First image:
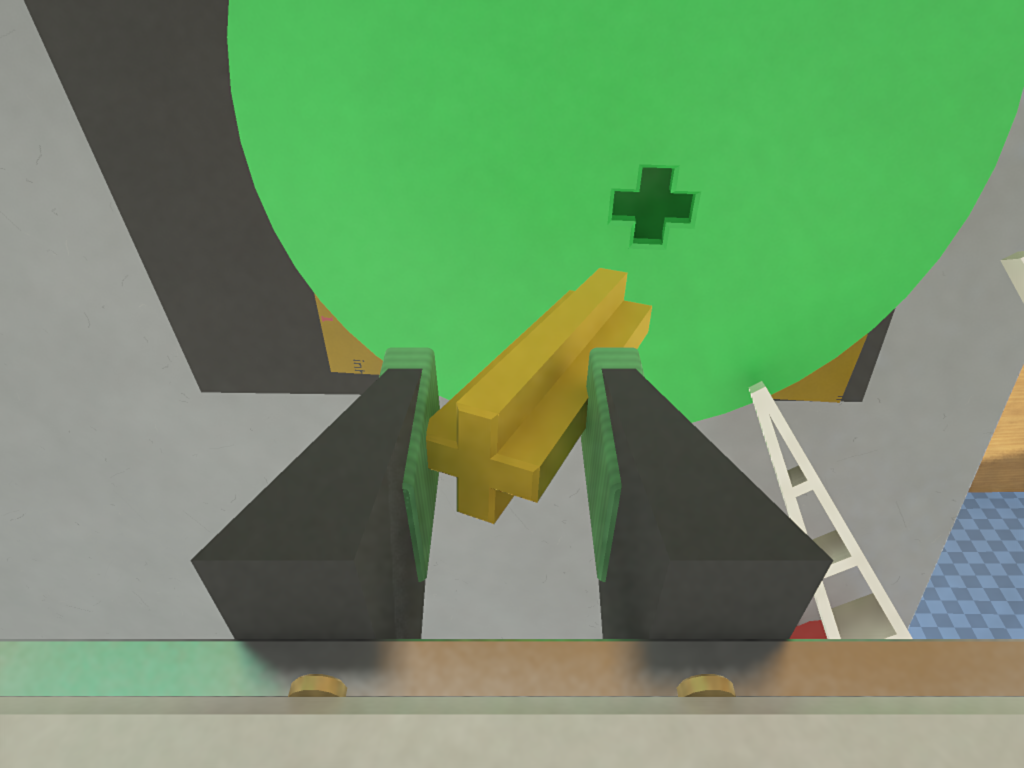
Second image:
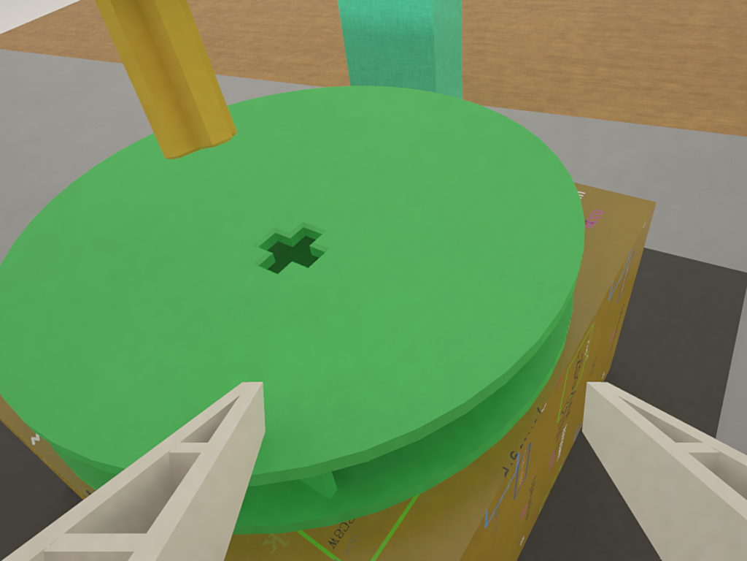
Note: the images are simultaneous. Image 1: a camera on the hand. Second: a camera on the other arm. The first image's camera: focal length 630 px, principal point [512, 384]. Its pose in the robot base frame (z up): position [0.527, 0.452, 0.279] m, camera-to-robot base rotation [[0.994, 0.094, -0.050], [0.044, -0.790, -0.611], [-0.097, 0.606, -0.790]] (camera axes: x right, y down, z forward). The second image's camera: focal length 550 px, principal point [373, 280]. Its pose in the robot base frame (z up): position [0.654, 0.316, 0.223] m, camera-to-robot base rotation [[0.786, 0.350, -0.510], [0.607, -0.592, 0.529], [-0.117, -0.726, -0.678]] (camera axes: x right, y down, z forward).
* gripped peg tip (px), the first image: [609, 309]
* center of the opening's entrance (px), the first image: [653, 208]
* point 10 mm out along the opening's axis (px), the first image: [656, 225]
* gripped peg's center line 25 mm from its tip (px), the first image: [571, 354]
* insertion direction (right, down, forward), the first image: [0.10, -0.61, 0.79]
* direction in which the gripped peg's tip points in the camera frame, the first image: [0.41, -0.43, 0.81]
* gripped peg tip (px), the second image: [203, 147]
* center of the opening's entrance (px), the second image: [290, 246]
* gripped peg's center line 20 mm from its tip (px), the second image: [168, 64]
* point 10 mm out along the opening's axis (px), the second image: [282, 219]
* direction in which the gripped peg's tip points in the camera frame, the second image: [0.28, 0.88, 0.39]
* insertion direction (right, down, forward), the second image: [0.12, 0.73, 0.68]
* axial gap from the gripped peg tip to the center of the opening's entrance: 34.9 mm
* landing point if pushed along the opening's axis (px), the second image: [242, 253]
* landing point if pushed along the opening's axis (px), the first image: [606, 241]

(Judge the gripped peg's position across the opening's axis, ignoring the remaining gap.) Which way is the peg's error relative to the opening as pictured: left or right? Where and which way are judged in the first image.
Left

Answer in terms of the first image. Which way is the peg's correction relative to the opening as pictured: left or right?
Right

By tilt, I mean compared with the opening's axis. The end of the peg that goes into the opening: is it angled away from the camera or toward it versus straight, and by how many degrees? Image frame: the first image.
Away from the camera, 13°

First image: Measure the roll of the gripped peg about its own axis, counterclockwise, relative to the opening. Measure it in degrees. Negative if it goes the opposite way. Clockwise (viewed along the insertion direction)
0

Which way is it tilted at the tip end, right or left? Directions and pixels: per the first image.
right

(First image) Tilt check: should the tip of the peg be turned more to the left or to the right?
left

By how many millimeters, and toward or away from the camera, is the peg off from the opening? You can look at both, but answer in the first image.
6.5 mm away from the camera.

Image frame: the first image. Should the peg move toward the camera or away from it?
toward

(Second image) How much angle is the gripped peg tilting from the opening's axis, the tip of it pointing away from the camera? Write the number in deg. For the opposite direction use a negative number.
-20

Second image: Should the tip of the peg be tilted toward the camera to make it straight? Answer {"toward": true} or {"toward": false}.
{"toward": false}

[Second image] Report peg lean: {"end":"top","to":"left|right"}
{"end":"top","to":"left"}

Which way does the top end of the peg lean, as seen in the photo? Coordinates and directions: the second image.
Left
